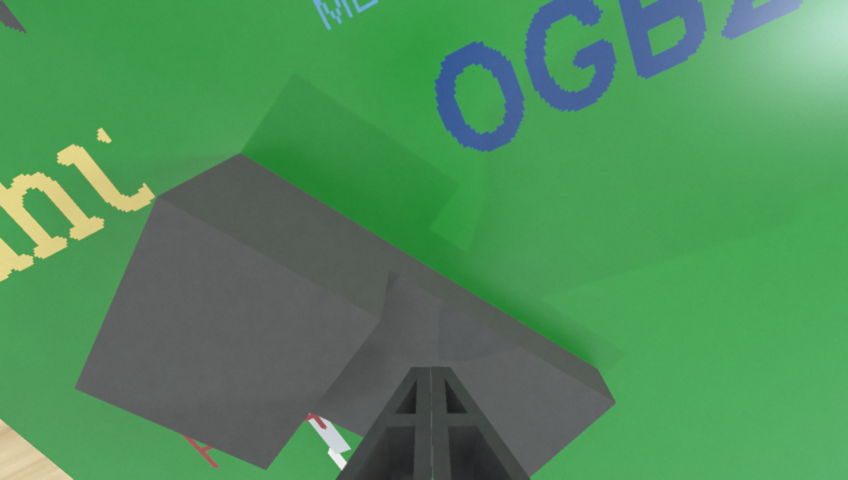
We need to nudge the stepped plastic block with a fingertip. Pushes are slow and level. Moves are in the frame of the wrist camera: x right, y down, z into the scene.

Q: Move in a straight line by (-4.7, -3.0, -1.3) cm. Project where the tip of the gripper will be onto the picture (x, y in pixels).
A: (234, 285)

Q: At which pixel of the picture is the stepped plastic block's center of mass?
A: (343, 343)

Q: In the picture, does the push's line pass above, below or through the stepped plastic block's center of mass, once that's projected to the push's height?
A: Above it

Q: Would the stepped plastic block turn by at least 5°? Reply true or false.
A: true
